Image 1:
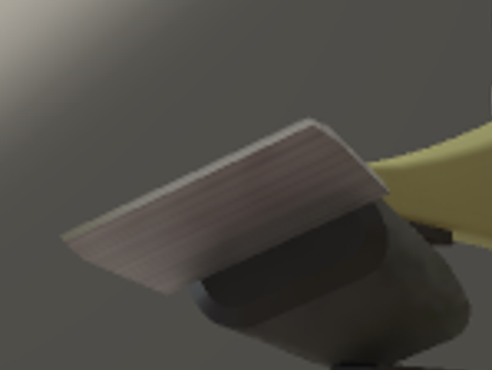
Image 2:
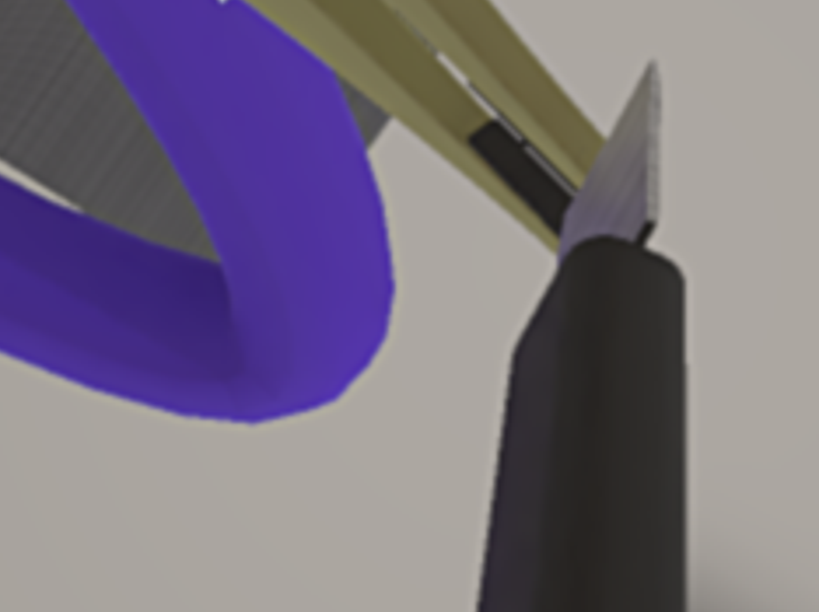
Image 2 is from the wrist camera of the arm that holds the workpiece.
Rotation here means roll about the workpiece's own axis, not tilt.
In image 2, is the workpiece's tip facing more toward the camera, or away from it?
Away
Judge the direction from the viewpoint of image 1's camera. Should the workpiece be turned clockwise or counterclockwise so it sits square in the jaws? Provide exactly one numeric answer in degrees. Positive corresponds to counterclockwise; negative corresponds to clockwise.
-24.8
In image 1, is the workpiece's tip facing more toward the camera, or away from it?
Toward
